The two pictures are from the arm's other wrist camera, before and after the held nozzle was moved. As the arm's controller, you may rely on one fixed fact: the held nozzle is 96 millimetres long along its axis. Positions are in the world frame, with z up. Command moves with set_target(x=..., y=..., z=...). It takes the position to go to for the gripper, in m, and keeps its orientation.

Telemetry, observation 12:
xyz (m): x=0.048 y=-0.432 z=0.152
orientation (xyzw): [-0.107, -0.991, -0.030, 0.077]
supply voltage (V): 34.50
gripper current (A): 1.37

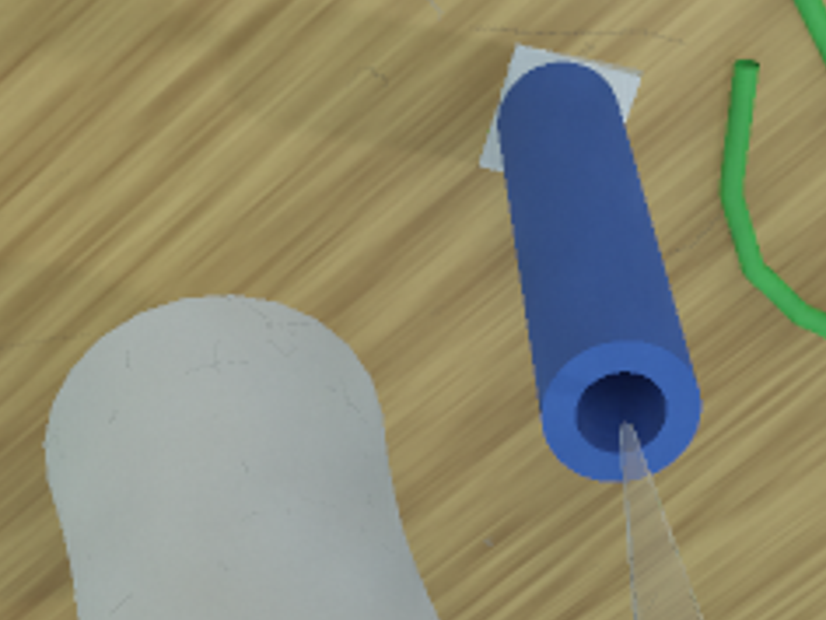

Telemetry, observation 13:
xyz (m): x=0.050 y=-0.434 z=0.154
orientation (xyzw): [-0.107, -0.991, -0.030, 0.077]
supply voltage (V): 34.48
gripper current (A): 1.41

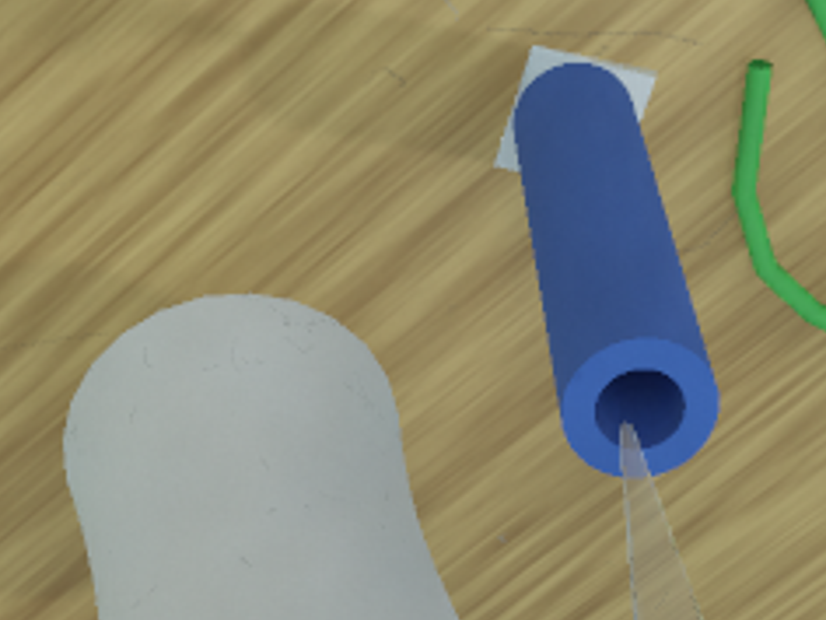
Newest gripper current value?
1.41 A
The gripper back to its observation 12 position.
set_target(x=0.048, y=-0.432, z=0.152)
